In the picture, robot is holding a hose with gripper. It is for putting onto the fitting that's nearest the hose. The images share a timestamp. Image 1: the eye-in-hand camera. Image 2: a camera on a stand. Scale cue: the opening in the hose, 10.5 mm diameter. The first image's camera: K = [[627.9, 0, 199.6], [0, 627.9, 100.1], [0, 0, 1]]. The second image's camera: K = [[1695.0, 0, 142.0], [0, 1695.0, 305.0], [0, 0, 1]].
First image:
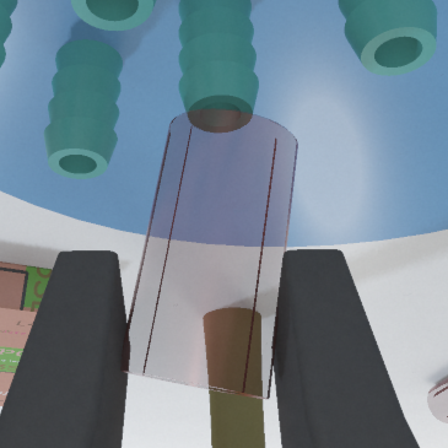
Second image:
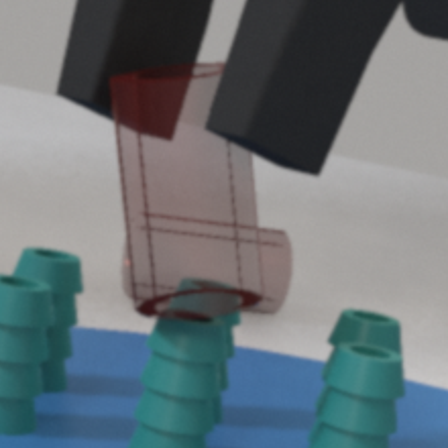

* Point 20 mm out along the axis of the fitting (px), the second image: (222, 154)
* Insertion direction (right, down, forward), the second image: [-0.17, 0.96, 0.21]

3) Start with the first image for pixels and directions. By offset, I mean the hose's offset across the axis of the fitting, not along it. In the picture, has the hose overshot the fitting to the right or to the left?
It has overshot to the right.

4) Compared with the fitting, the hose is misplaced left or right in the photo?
Right
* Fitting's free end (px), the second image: (192, 316)
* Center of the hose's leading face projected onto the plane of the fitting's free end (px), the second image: (195, 321)
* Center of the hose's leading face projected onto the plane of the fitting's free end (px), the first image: (232, 121)

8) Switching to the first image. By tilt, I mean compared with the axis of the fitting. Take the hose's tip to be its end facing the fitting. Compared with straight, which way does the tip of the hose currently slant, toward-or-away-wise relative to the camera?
Toward the camera

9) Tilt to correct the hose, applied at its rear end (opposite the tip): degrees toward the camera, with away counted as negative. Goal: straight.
10°
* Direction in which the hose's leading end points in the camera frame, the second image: [0.10, 0.96, 0.24]
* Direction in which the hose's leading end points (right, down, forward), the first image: [0.17, -0.89, 0.43]
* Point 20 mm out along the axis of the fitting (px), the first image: (227, 274)
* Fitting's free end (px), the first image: (220, 114)
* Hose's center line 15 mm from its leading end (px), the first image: (213, 260)

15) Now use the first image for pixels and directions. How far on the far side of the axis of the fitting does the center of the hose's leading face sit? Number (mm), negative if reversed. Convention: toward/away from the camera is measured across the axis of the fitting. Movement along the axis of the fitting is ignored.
1.6

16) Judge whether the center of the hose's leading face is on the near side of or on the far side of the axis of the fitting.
Far side

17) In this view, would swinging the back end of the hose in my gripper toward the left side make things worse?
Yes

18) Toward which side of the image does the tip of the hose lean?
Right
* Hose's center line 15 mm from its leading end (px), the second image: (187, 180)
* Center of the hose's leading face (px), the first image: (233, 136)
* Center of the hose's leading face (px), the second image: (199, 303)

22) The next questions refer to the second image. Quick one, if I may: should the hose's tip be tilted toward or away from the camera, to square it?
Toward

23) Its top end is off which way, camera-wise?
Toward the camera.
